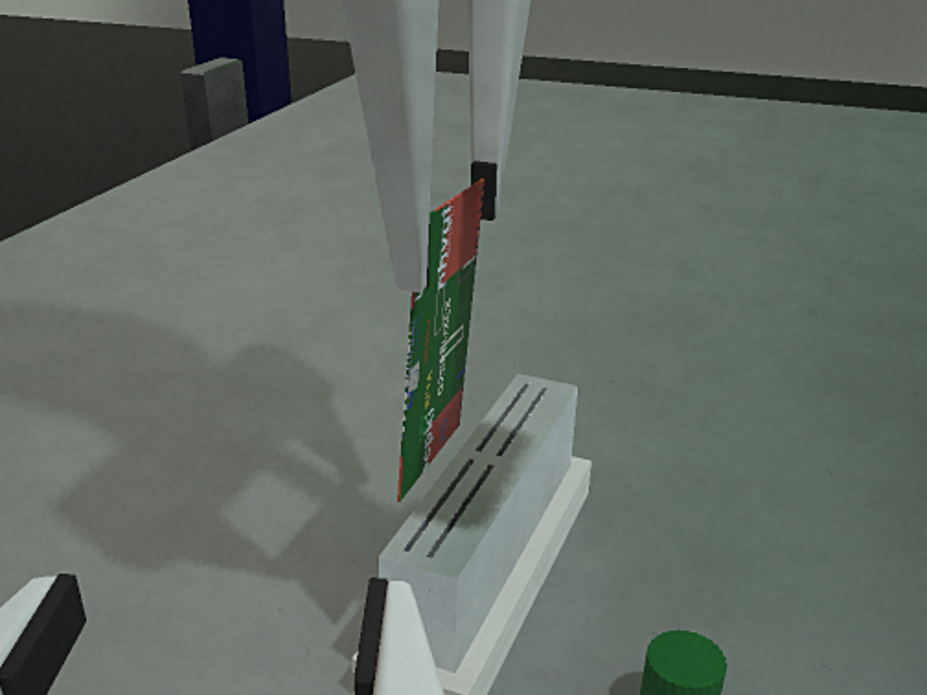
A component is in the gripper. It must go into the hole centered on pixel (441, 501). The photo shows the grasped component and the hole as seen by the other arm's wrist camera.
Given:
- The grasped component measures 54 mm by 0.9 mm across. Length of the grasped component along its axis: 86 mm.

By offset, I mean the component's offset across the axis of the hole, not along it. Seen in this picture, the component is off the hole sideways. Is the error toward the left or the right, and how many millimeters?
Toward the left, 3.5 mm
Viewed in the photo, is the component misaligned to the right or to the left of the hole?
Left
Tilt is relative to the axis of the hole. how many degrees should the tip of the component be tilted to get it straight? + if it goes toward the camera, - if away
-3.0°
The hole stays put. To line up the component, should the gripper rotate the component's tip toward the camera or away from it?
Rotate the tip 3.0° away from the camera.
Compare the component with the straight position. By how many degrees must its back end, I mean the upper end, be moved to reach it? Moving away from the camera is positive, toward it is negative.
-3.0°
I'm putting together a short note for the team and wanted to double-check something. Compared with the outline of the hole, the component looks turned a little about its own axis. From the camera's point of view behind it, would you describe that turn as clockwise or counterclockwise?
Counterclockwise
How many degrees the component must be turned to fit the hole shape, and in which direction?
3.0° clockwise
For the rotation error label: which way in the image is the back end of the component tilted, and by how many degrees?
Right, 4.4°
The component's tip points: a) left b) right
a
